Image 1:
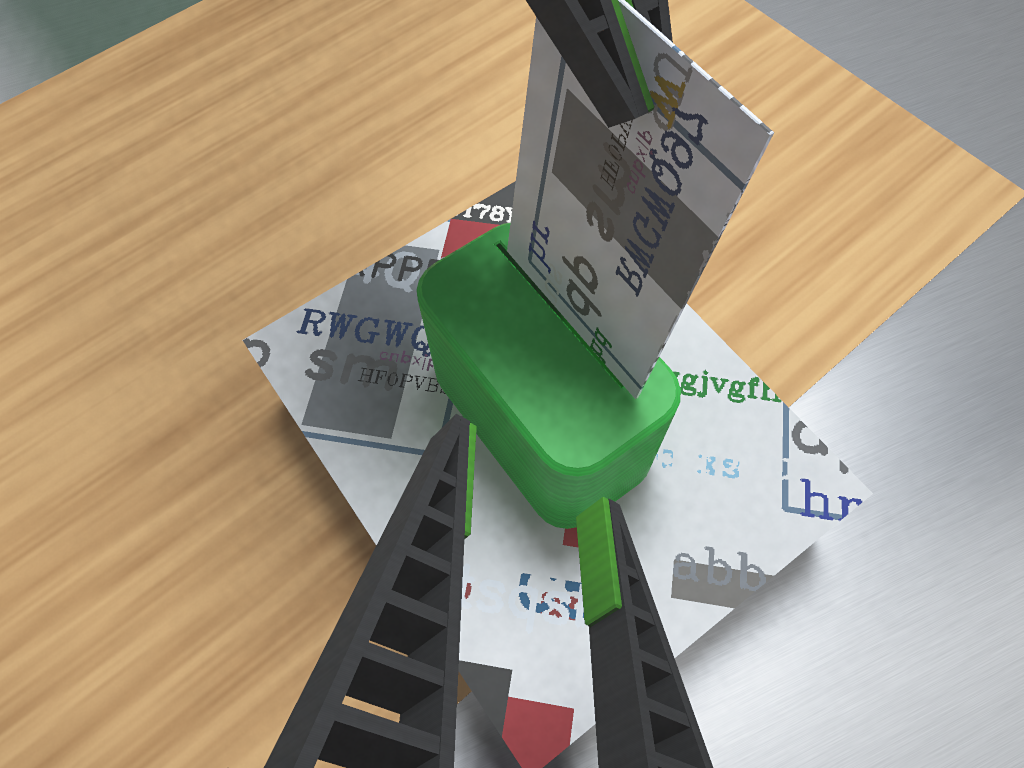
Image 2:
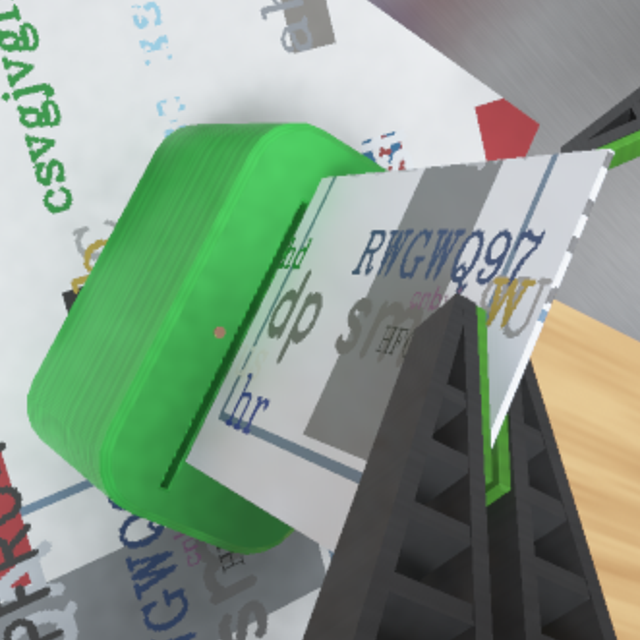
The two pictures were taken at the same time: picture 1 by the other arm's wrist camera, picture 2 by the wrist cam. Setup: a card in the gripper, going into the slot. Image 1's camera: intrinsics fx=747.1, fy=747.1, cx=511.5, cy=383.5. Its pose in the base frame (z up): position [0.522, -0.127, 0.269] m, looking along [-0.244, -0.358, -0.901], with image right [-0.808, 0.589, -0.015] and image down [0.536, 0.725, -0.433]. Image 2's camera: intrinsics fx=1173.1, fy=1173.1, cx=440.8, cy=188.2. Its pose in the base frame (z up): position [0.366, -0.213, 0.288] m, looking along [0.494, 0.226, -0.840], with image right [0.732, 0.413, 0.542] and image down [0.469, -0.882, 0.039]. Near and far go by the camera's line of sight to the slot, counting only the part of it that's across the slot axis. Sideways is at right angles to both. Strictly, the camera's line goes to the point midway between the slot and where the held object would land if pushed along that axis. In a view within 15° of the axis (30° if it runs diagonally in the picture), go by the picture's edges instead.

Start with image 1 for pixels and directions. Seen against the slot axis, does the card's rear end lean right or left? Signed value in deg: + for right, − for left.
5
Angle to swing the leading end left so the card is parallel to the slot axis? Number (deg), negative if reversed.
-5
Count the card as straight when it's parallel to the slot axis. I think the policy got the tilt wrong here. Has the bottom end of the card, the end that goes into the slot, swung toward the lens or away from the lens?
toward
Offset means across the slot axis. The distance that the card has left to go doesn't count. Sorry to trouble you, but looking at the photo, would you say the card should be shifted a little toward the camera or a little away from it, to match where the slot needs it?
away
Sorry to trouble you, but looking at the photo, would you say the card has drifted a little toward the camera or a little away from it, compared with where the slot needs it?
toward
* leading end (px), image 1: (569, 321)
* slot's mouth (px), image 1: (557, 310)
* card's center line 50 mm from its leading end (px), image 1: (607, 186)
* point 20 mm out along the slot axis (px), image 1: (561, 267)
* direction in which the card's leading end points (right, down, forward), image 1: [-0.08, 0.47, 0.88]
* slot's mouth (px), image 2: (237, 341)
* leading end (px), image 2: (257, 316)
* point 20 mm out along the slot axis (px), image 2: (287, 360)
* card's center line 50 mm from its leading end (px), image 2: (381, 339)
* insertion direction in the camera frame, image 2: [-0.54, -0.04, 0.84]
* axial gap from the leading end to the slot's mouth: 2.1 mm
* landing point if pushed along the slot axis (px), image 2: (253, 314)
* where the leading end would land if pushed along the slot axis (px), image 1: (569, 325)
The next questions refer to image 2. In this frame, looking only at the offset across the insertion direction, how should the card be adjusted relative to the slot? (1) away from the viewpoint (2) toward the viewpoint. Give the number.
2
